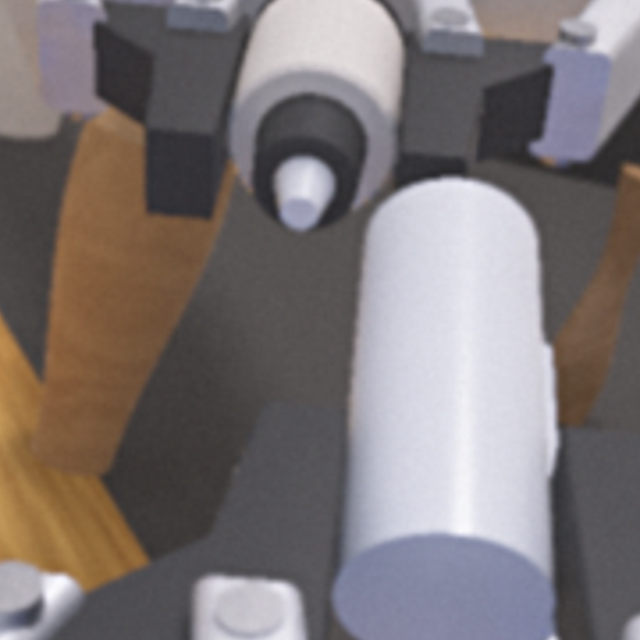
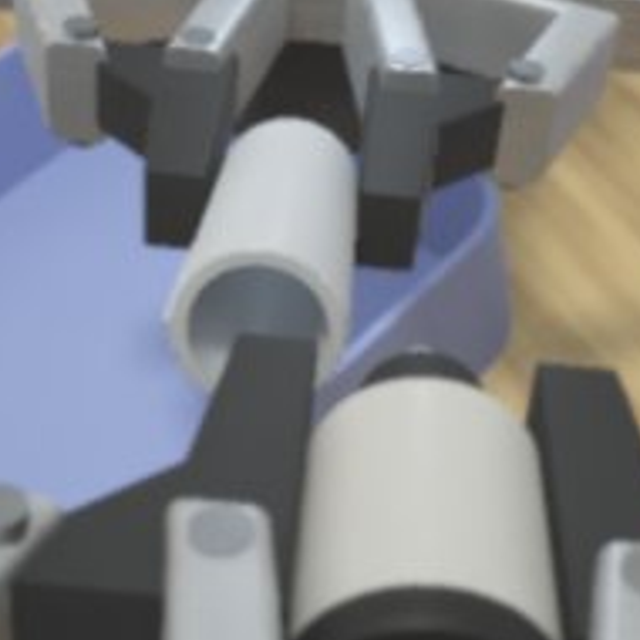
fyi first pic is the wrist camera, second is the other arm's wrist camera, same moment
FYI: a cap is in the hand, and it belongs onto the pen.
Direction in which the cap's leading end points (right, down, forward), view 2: [-0.04, 0.36, -0.93]
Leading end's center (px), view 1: (450, 246)
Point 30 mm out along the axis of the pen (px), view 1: (267, 399)
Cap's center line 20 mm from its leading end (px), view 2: (275, 251)
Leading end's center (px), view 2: (257, 331)
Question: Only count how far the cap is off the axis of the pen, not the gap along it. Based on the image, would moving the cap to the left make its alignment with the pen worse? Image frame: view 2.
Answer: Yes
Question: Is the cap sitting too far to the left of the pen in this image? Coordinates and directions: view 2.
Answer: Yes
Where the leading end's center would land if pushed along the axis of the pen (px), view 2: (254, 350)
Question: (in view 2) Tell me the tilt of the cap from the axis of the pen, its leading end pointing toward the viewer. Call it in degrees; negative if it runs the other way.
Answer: +8
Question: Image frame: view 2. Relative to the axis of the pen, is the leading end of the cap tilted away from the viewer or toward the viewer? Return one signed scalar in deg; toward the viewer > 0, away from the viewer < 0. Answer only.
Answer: +8
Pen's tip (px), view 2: (420, 365)
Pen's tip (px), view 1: (299, 212)
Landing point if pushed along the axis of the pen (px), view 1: (450, 228)
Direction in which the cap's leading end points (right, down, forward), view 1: [0.05, -0.66, 0.75]
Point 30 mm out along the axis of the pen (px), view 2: (419, 209)
